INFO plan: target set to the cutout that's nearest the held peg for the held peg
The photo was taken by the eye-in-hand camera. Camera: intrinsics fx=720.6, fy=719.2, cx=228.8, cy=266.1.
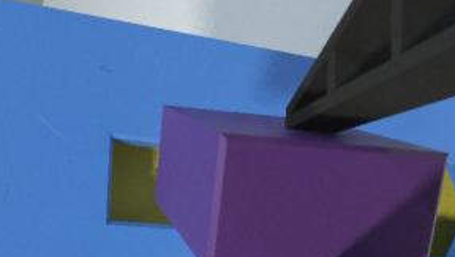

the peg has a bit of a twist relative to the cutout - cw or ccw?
ccw
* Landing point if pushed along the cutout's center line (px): (180, 179)
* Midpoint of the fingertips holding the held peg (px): (307, 203)
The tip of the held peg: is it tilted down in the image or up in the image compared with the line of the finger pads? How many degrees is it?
17 degrees up
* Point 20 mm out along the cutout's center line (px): (222, 172)
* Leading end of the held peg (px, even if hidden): (239, 159)
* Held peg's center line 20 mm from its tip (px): (277, 181)
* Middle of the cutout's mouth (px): (180, 185)
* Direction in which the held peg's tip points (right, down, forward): [-0.24, -0.28, 0.93]
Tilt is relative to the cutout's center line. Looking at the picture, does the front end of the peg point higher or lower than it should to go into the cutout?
higher
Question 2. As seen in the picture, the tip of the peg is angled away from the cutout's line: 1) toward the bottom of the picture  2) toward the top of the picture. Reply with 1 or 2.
2
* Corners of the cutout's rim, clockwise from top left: (114, 137), (245, 153), (242, 230), (110, 220)
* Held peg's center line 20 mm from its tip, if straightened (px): (303, 138)
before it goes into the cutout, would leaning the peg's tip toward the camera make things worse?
no
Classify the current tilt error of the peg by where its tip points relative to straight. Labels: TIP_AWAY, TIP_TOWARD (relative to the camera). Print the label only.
TIP_AWAY
